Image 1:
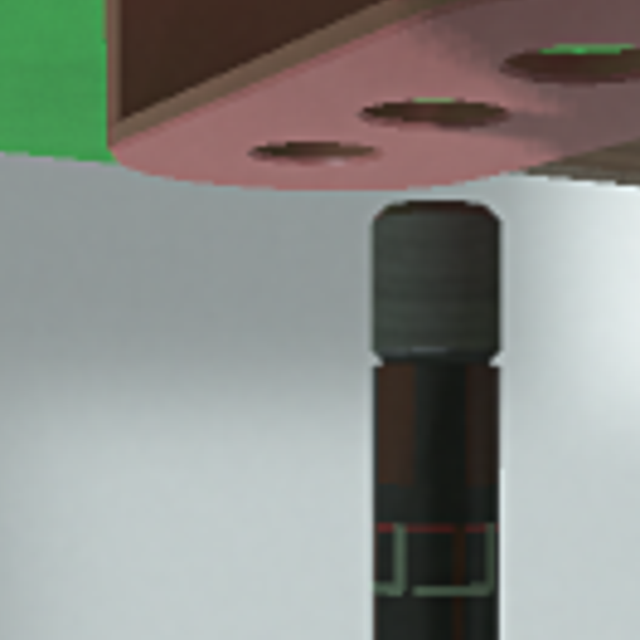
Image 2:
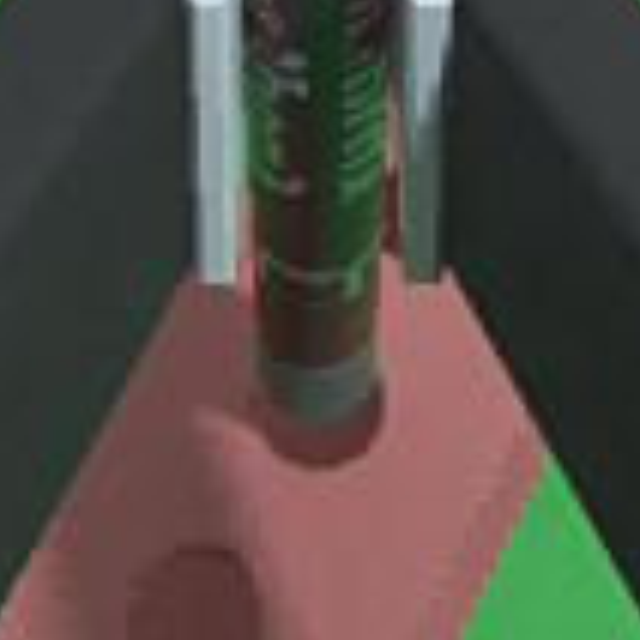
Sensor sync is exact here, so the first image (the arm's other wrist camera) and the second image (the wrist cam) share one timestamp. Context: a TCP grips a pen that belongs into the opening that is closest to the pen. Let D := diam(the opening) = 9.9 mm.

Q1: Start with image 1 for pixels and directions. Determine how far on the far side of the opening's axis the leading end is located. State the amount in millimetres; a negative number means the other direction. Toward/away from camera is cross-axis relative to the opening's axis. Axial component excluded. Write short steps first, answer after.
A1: Image 1: leading end at (436, 207), opening at (434, 115)
Image 2: leading end at (316, 367), opening at (317, 401)
Let g be the gap along the axis, d the offset away from image 1's camera, and s the offset to the right in image 1
s ≈ 0.1 mm
In image 1 it looks 6.1 mm out along the axis: 0.98 g + 0.18 d = 6.1
In image 2 it looks 2.3 mm out along the axis: 0.36 g + 0.93 d = 2.3
Solving: g = 6.2 mm, d = 0.1 mm
=> 0.1
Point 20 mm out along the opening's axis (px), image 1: (435, 409)
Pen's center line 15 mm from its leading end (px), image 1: (436, 426)
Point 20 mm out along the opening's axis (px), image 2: (317, 291)
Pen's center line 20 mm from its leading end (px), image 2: (316, 252)
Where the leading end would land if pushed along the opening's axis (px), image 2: (316, 399)
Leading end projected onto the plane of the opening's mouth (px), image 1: (436, 116)
